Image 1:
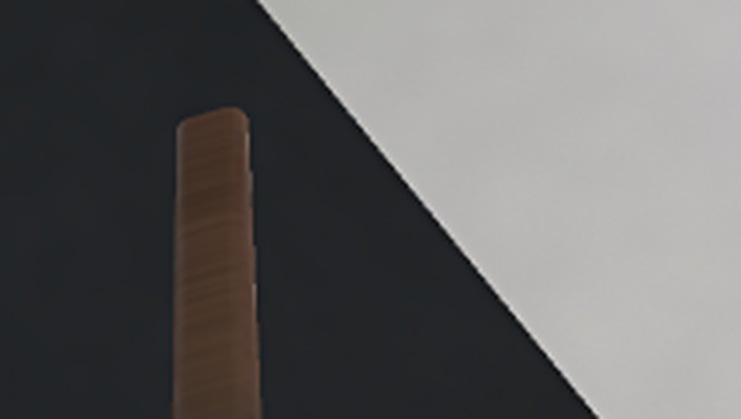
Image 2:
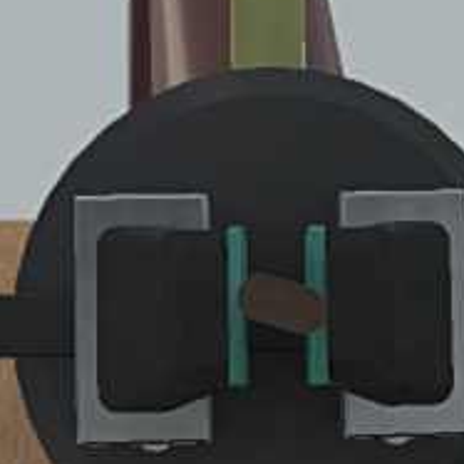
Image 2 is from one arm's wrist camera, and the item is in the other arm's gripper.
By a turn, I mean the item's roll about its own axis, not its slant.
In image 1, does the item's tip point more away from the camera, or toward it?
Away
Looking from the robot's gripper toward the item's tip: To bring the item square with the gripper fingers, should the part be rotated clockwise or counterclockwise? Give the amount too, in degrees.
Clockwise, 19°
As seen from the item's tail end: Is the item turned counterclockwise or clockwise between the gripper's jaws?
Counterclockwise
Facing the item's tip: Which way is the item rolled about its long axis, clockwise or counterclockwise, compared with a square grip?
Clockwise
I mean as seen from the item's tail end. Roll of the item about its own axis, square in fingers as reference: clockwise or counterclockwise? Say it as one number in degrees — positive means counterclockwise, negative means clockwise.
+19
